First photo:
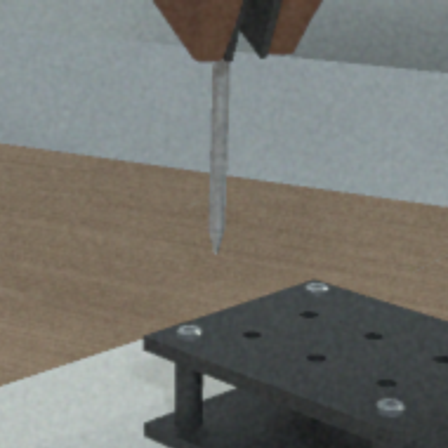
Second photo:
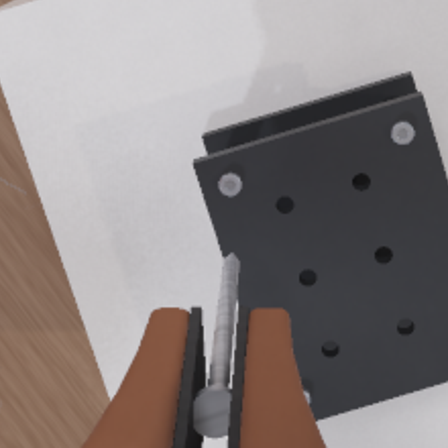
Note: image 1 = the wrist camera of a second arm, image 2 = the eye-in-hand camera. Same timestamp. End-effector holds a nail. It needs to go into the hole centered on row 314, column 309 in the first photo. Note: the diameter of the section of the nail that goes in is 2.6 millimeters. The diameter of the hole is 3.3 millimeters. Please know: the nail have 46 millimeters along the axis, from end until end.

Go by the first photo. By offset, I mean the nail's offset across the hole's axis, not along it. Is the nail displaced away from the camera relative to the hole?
No

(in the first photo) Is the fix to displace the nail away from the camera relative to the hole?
Yes

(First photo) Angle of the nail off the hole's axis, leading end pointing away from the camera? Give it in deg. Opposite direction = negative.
-2.5

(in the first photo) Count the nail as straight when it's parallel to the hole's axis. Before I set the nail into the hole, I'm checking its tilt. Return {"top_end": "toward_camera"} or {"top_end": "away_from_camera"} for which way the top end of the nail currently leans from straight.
{"top_end": "away_from_camera"}

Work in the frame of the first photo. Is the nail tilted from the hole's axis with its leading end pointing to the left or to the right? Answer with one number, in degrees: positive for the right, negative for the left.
-0.6

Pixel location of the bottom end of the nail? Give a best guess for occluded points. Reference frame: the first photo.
(215, 254)

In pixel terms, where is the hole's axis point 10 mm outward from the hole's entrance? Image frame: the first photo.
(312, 258)

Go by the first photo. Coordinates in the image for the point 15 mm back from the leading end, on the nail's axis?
(218, 158)

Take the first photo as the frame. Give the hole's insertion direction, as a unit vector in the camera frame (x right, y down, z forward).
[0.00, 0.87, 0.50]

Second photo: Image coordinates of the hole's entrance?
(361, 182)

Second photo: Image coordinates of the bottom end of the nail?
(232, 253)

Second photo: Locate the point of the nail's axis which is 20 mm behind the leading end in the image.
(226, 309)

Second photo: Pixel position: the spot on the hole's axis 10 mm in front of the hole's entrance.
(365, 202)

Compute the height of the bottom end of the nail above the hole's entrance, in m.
0.0157 m

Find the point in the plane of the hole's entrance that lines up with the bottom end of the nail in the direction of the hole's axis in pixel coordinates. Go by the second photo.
(238, 217)

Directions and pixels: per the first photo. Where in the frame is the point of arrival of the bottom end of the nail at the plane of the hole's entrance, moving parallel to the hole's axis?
(214, 347)

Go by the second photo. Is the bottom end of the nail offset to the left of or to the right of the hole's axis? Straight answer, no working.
Left

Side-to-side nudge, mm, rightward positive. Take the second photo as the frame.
22.3 mm
